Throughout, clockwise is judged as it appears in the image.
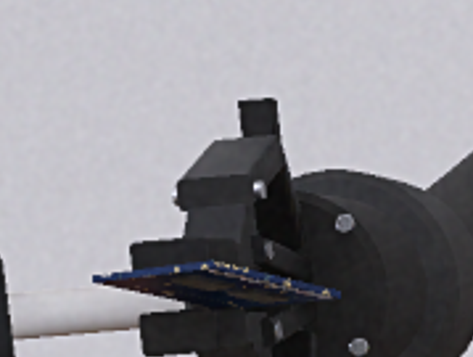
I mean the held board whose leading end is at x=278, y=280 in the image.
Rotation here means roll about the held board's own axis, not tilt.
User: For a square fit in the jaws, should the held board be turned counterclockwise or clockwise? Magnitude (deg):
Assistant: counterclockwise, 15°

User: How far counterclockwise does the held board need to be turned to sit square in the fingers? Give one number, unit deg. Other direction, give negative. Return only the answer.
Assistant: 15
